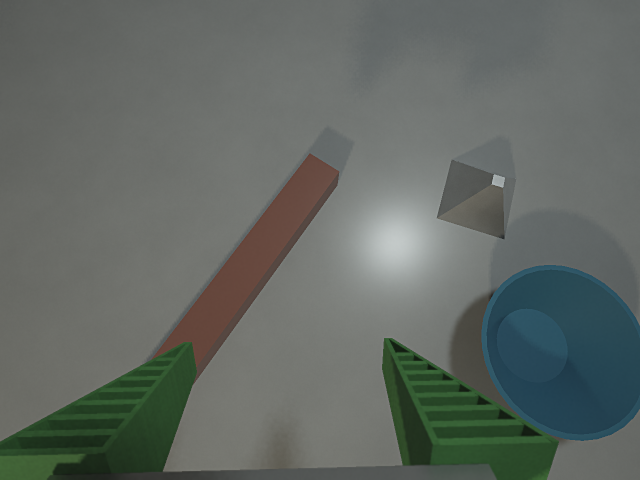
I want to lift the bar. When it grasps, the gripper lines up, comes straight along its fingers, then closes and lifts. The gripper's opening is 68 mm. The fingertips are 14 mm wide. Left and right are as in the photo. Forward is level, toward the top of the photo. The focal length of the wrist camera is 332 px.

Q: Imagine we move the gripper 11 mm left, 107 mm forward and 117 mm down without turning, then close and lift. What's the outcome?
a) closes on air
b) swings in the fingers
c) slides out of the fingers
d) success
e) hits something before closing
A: c

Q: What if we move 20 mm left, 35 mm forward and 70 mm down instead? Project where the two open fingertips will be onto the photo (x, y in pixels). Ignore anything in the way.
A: (208, 284) and (323, 282)

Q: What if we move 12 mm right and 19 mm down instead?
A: (240, 353) and (403, 350)

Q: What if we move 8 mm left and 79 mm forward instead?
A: (194, 158) and (355, 156)

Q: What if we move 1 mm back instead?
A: (194, 359) and (383, 355)

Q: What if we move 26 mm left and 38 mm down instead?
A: (166, 350) and (311, 347)

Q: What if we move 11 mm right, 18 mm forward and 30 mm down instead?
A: (244, 310) and (391, 308)

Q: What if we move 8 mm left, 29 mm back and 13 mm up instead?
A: (145, 463) and (370, 457)

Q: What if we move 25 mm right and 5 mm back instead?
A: (263, 372) and (452, 368)
